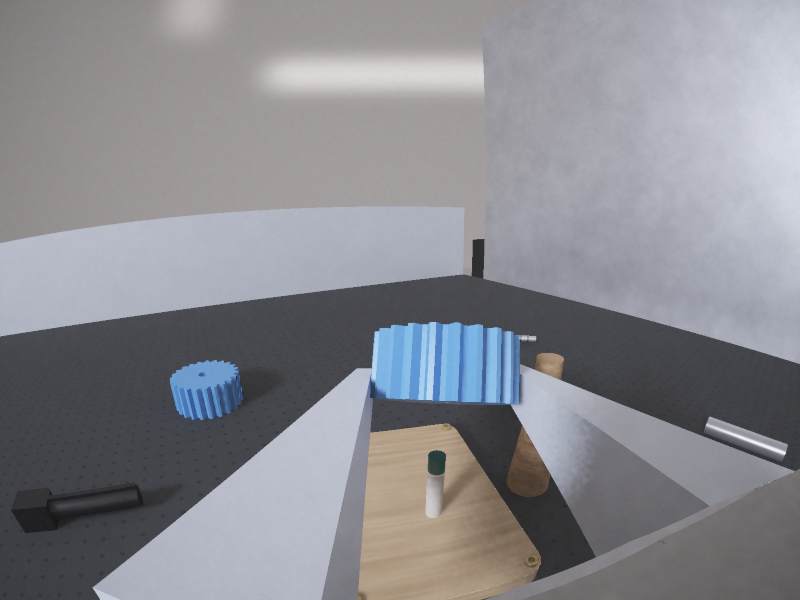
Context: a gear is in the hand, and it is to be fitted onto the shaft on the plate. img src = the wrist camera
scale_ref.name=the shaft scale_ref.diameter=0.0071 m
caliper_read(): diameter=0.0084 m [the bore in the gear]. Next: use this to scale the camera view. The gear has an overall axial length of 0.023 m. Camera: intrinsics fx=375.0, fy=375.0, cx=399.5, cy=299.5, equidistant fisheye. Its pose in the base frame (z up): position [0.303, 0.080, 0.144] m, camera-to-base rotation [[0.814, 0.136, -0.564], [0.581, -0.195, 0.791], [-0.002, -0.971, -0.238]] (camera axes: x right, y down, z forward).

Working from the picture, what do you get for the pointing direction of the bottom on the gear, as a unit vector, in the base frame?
[0.24, -0.45, -0.86]
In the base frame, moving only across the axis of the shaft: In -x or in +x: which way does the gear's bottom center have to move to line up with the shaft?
-x
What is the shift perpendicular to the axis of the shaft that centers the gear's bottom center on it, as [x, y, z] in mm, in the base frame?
[-2.4, 1.2, 0.0]
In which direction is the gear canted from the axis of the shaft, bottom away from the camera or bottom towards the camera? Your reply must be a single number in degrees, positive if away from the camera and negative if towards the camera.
-31
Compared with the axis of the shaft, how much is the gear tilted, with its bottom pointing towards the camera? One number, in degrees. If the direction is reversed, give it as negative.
31
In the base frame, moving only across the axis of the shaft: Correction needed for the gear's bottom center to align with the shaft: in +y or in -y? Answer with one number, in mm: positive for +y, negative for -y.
1.2
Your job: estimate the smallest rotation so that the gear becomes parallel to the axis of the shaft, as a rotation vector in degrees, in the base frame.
[27, 14, 0]
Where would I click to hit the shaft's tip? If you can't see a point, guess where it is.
x=437, y=455
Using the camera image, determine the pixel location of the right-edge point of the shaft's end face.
x=446, y=455
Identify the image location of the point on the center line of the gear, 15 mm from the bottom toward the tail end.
x=446, y=361
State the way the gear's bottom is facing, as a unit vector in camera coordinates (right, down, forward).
[-0.07, 0.96, -0.28]
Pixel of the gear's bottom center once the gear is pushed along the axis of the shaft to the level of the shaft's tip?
x=440, y=458
